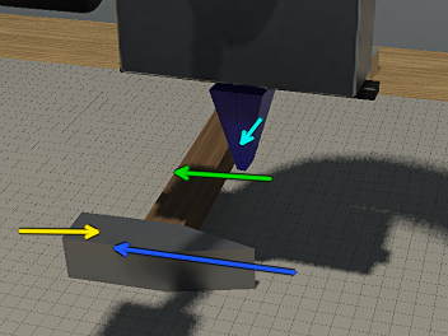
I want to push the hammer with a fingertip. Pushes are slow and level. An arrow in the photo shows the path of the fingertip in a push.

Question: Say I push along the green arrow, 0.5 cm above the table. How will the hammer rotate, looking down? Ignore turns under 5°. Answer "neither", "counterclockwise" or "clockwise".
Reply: counterclockwise
